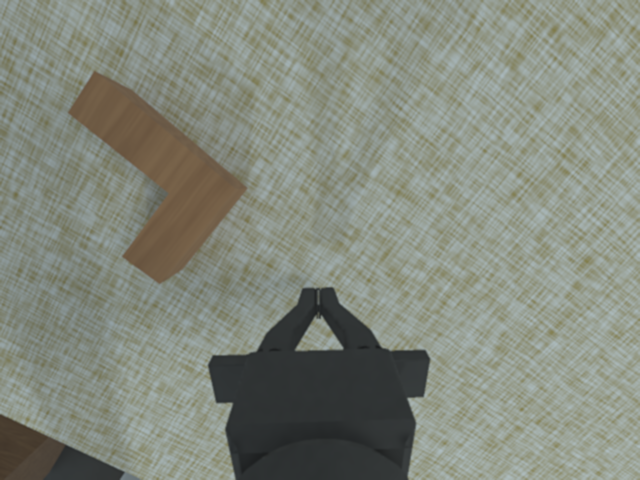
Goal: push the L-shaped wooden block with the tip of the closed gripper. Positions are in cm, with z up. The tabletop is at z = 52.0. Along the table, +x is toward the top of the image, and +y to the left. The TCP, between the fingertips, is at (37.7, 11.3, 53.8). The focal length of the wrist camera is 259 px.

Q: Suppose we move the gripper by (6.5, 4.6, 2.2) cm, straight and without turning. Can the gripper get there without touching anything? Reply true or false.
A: true
